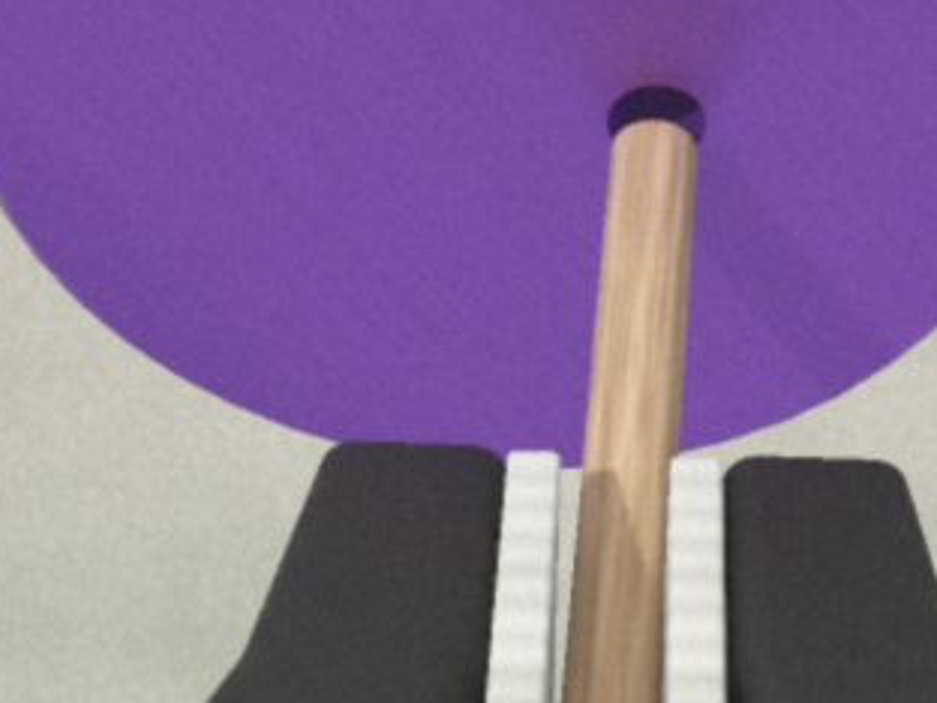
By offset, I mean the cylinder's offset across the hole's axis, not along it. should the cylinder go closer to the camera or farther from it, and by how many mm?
closer to the camera, 1 mm

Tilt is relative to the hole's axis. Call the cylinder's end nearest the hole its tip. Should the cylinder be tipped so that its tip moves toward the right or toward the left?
Its tip should move toward the left.
